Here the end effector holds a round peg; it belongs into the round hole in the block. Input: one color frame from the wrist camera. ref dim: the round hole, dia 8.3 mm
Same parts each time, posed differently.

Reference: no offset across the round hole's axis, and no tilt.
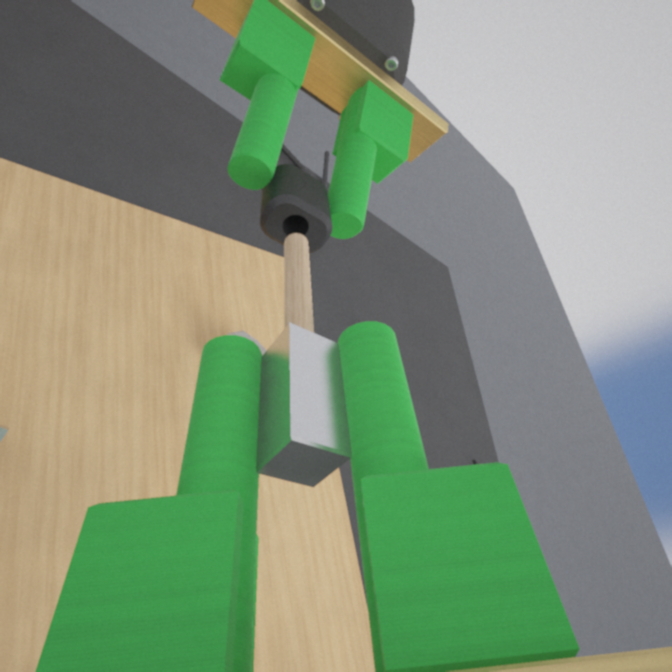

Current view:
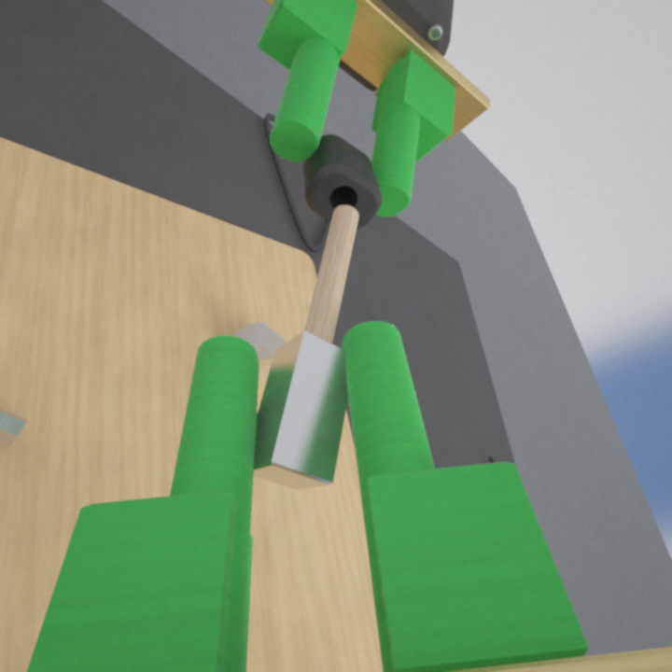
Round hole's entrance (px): [343, 199]
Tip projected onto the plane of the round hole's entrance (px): [343, 199]

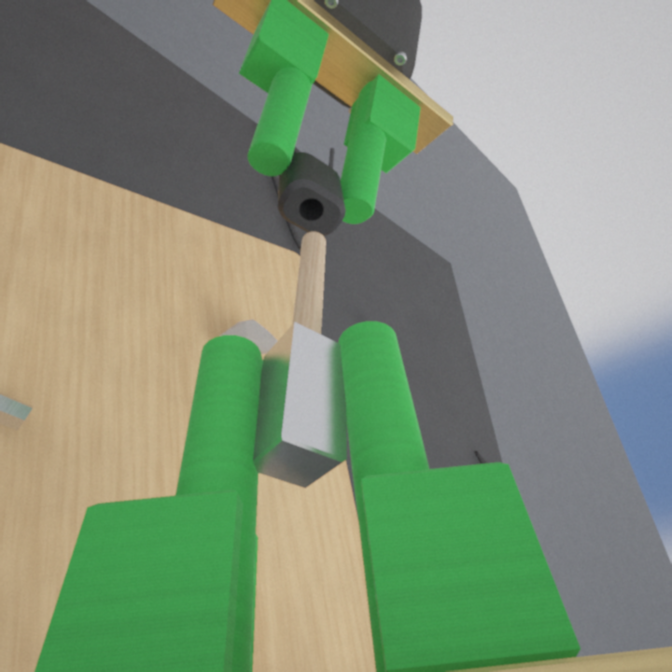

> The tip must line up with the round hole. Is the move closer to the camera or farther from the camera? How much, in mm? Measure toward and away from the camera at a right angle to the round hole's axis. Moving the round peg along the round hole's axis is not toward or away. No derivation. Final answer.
1.6 mm farther
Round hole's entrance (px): [311, 209]
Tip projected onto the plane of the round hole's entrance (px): [311, 205]

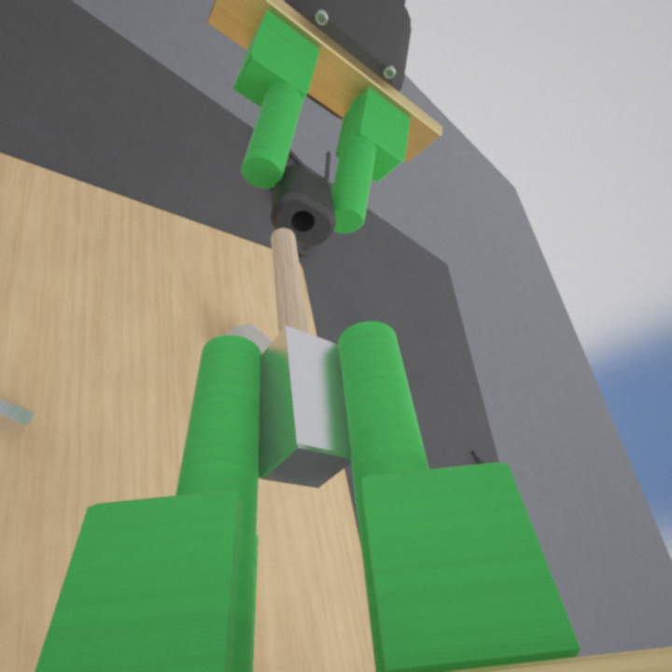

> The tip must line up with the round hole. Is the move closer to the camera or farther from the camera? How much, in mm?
8.8 mm farther
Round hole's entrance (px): [303, 221]
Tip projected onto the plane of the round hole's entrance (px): [283, 197]

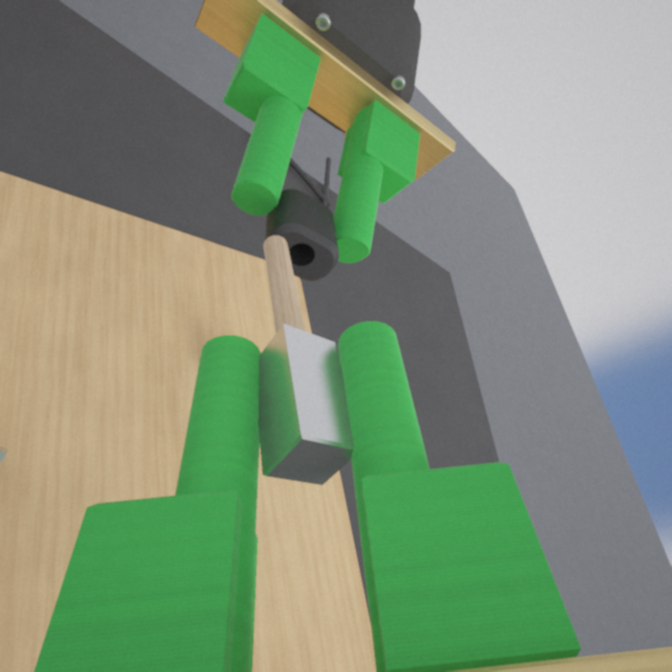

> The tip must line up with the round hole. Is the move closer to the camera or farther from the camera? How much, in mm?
3.5 mm farther
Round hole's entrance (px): [301, 254]
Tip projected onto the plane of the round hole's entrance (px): [275, 244]

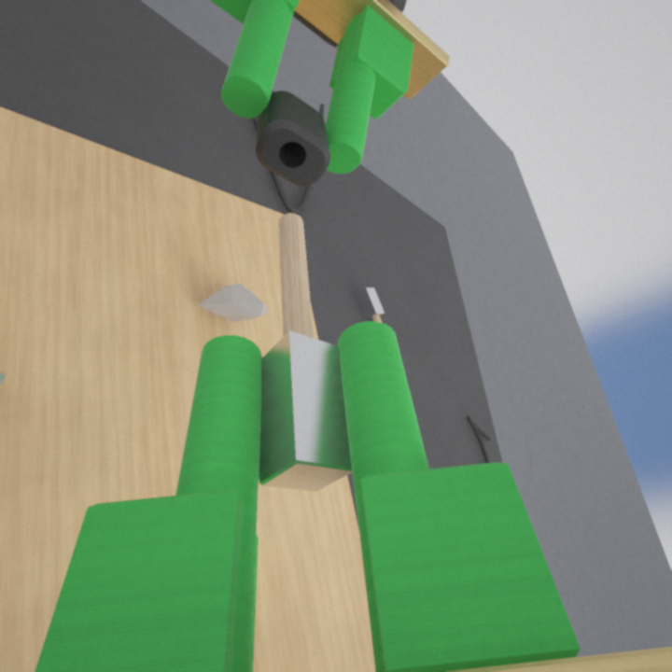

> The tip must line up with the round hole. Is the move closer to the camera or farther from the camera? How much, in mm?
8.4 mm closer
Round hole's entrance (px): [292, 155]
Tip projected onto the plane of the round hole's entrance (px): [288, 180]

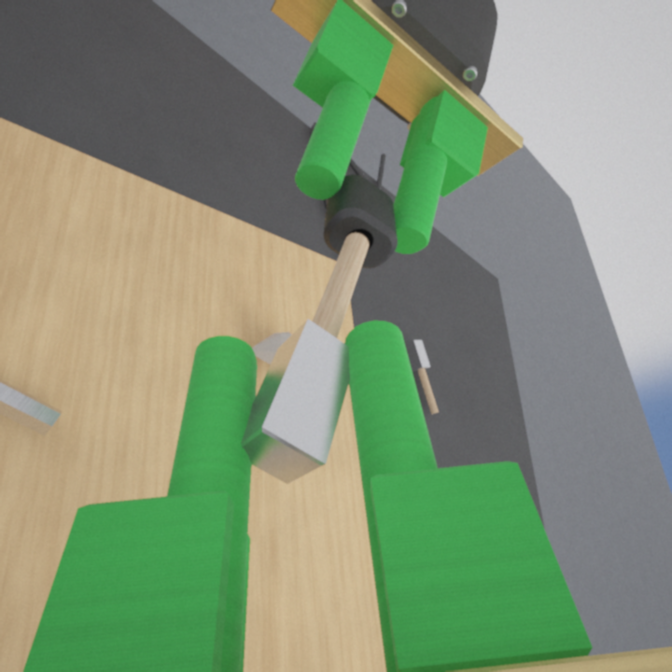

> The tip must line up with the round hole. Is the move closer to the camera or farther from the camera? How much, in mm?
1.3 mm farther
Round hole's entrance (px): [359, 240]
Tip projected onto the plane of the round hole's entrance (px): [356, 236]

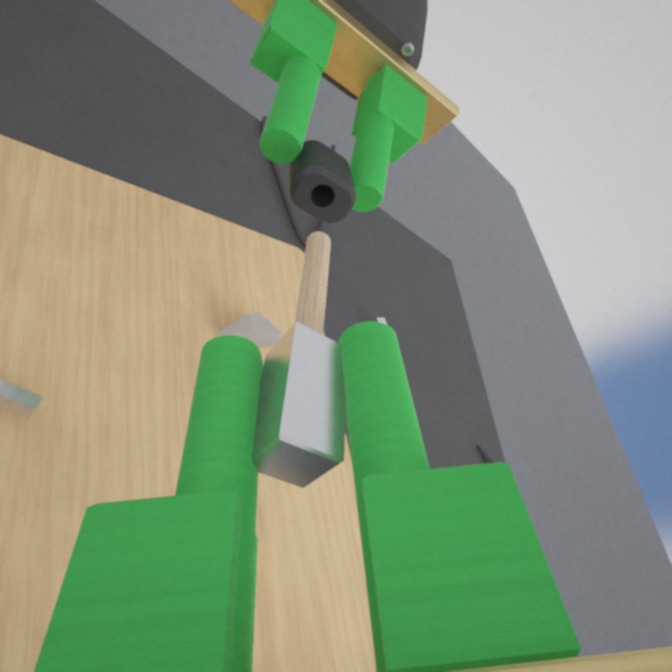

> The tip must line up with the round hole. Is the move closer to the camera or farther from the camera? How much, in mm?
0.2 mm closer
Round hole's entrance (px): [322, 196]
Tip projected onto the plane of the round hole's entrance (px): [314, 197]
